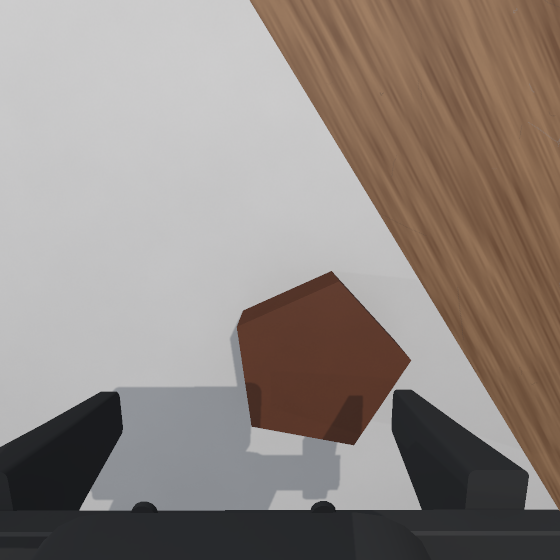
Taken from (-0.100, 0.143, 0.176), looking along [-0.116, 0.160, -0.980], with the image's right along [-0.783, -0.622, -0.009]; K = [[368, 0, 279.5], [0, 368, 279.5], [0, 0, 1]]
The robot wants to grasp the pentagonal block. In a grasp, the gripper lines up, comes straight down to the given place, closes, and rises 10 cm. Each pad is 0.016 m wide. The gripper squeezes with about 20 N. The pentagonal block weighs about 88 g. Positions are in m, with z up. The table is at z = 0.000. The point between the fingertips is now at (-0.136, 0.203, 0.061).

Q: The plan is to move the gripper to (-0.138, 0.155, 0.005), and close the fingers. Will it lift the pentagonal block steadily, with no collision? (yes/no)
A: no

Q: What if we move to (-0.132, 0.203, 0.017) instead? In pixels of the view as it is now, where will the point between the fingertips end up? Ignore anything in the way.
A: (257, 355)
